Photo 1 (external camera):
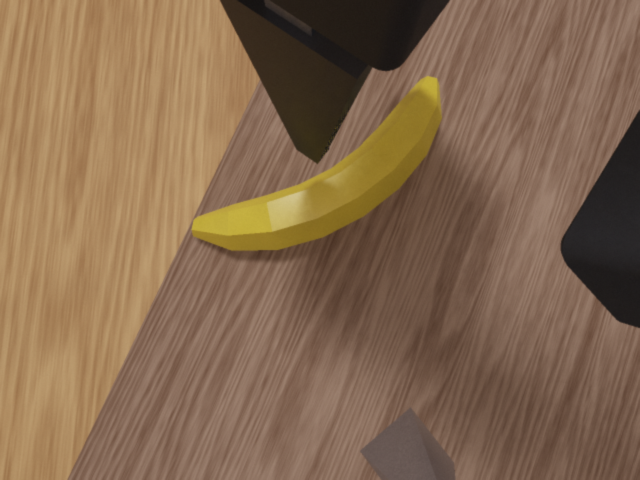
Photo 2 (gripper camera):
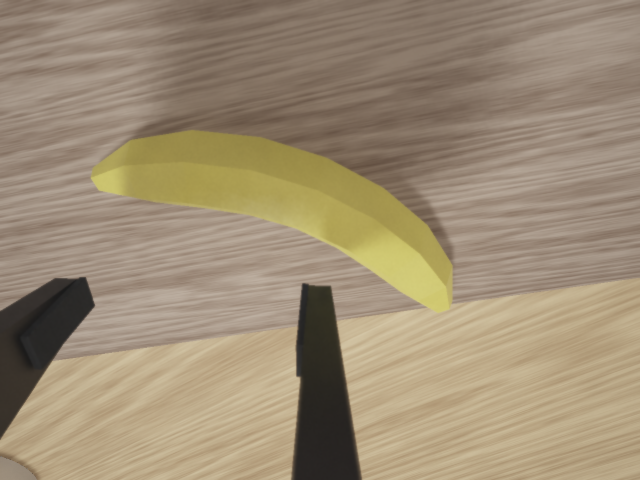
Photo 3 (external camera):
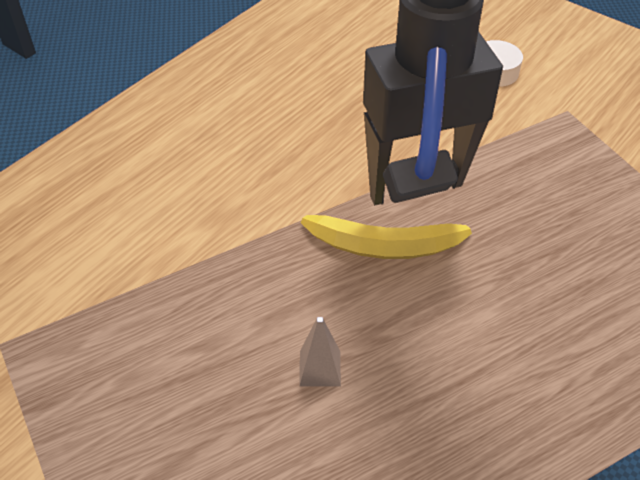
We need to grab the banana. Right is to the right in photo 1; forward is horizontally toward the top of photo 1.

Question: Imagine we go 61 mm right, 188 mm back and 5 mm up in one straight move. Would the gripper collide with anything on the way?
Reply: Yes.
